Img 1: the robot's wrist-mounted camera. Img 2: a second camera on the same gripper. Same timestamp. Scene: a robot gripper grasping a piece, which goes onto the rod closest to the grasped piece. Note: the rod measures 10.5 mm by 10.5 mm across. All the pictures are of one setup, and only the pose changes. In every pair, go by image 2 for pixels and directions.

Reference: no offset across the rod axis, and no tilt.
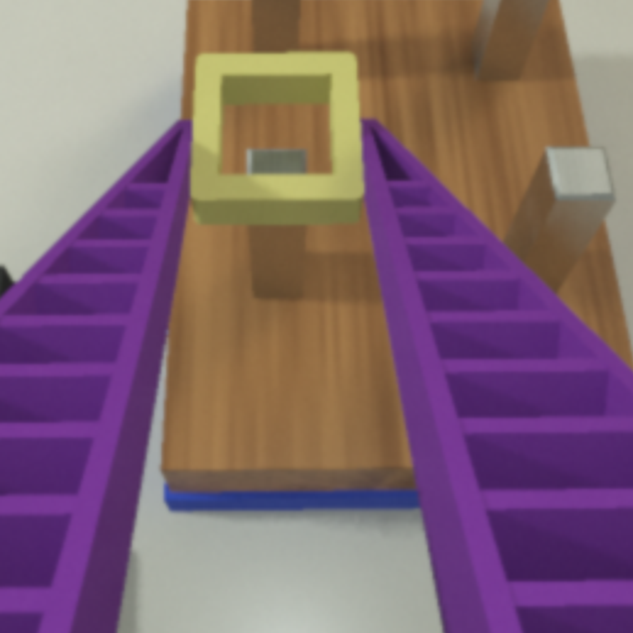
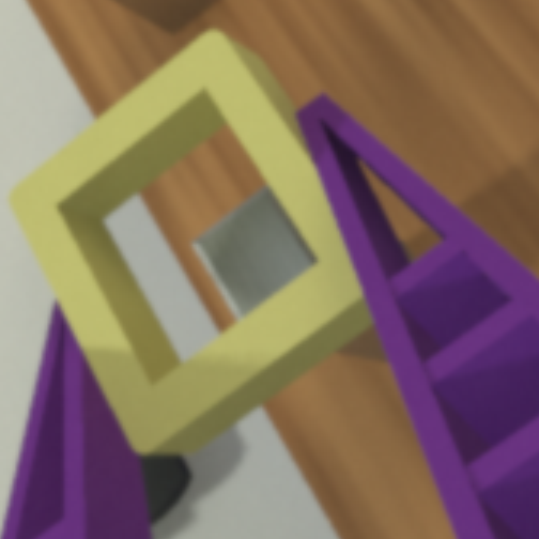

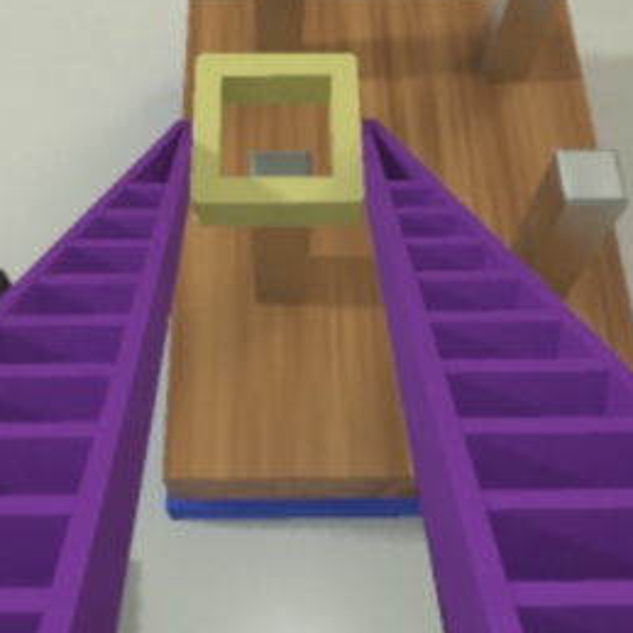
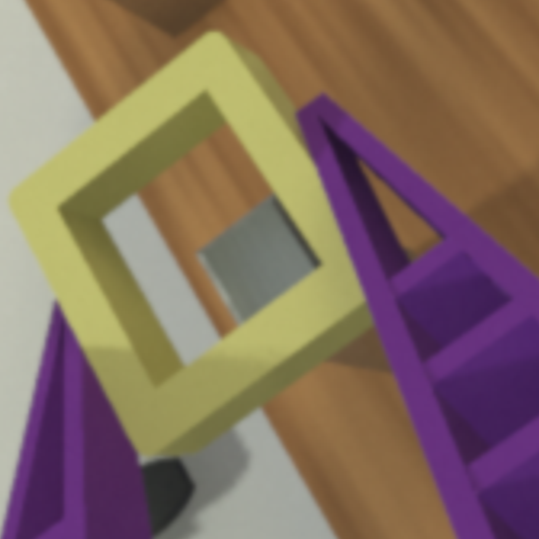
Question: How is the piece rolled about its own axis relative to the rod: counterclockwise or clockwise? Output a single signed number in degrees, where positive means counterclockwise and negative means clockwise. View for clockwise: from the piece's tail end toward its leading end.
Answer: 0
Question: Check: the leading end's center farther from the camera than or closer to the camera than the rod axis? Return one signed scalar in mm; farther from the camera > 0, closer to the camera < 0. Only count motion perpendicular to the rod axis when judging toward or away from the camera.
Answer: 2
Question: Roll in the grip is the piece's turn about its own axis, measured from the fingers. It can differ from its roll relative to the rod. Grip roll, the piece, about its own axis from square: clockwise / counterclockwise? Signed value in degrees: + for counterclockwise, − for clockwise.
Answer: 0
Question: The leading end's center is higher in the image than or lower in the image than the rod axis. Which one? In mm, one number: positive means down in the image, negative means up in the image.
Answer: -1
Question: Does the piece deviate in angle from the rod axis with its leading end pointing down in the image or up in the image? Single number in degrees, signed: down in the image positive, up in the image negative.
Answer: -1
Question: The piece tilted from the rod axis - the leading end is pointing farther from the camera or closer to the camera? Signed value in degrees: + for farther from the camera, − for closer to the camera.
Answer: 2
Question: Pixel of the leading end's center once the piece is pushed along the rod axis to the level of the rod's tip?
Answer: (243, 252)
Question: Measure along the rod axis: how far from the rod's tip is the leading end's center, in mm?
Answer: 5 mm
